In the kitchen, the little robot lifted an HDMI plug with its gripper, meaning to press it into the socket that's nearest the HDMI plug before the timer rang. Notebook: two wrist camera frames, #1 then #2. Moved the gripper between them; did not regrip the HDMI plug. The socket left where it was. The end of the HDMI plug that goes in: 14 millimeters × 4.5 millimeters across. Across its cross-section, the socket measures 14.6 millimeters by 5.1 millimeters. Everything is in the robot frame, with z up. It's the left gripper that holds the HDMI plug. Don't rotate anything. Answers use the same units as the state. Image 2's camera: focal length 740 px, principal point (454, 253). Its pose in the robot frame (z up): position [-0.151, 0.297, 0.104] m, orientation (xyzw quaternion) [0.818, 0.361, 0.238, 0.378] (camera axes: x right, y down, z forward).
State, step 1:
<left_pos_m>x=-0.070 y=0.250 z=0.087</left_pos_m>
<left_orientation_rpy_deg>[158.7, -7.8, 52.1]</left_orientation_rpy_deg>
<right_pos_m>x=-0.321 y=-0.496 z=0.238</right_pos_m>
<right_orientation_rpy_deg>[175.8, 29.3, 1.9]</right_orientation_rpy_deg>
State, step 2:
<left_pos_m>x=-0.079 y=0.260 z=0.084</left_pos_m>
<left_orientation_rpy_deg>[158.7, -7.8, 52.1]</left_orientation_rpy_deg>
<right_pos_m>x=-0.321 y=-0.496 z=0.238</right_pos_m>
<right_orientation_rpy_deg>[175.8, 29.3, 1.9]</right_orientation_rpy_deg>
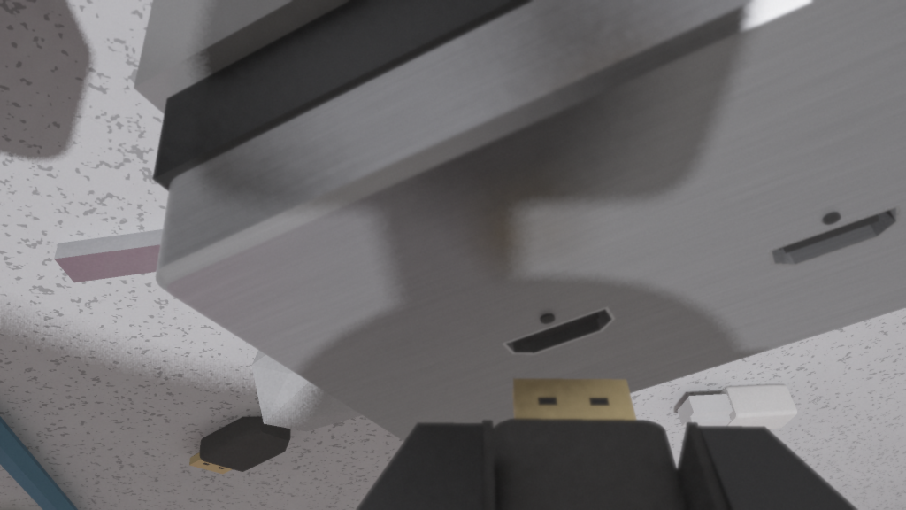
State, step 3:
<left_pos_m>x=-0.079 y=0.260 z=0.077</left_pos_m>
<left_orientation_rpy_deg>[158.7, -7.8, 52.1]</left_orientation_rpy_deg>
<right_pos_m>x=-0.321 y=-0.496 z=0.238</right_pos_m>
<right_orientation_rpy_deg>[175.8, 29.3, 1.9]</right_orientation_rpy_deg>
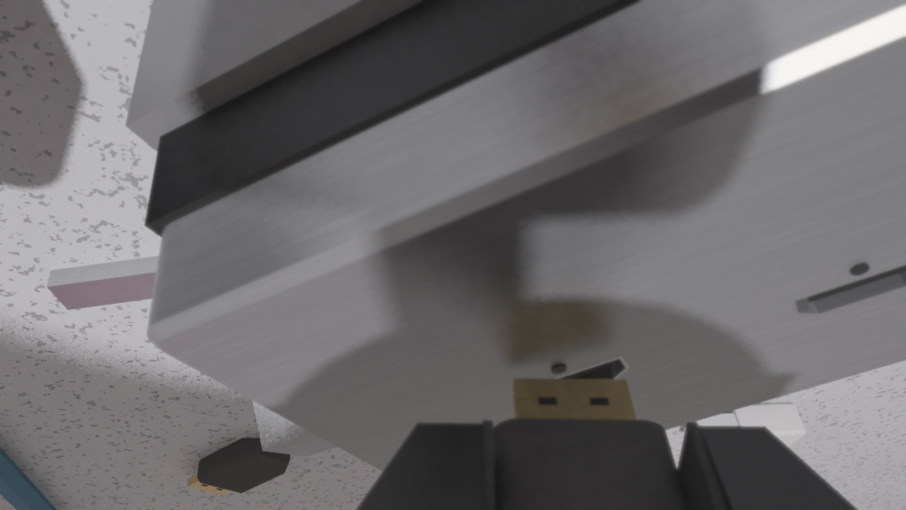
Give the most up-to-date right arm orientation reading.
[175.8, 29.3, 1.9]

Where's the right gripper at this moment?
x=-0.321 y=-0.496 z=0.238
